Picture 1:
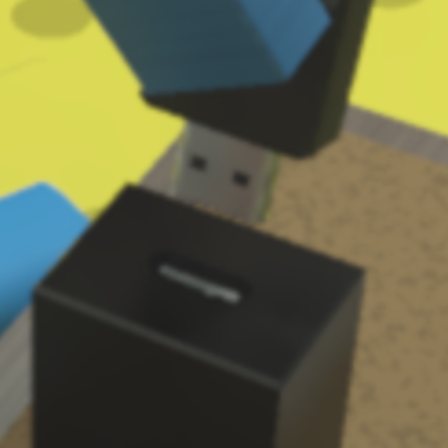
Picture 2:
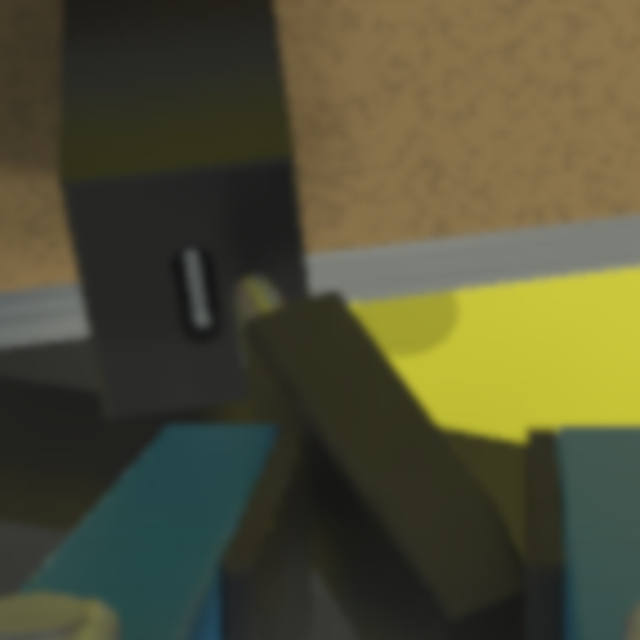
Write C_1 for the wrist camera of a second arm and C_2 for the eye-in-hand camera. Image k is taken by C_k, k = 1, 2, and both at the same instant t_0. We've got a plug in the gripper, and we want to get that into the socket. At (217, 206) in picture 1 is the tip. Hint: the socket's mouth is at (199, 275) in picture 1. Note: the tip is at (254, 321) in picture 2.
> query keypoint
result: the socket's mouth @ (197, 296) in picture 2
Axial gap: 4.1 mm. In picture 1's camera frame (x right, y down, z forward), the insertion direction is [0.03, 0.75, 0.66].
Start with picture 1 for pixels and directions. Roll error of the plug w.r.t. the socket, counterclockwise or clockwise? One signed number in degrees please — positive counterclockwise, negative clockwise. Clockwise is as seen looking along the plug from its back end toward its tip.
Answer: -1
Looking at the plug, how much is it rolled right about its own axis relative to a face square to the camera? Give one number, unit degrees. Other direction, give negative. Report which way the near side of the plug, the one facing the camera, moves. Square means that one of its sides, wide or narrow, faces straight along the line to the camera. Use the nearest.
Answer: -21
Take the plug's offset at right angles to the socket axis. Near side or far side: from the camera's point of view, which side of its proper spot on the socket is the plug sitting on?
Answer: Far side
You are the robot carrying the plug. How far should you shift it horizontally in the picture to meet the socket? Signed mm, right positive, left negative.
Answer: -1.0 mm
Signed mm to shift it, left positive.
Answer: 1.0 mm
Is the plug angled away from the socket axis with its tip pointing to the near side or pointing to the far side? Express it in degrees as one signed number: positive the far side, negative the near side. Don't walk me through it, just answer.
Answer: -18
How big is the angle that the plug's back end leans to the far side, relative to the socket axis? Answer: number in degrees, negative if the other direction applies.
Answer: 18
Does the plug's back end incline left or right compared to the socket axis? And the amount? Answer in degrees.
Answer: 8° right
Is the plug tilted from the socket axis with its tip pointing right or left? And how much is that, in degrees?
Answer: 8° left
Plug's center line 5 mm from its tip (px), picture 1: (231, 147)
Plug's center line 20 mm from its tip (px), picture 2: (383, 512)
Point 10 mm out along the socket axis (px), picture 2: (203, 394)
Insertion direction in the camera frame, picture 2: [-0.16, -0.60, 0.79]
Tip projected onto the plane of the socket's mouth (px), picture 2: (250, 282)
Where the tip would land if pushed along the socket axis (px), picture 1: (214, 246)
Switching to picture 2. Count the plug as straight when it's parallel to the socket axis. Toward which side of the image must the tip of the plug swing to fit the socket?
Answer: Right
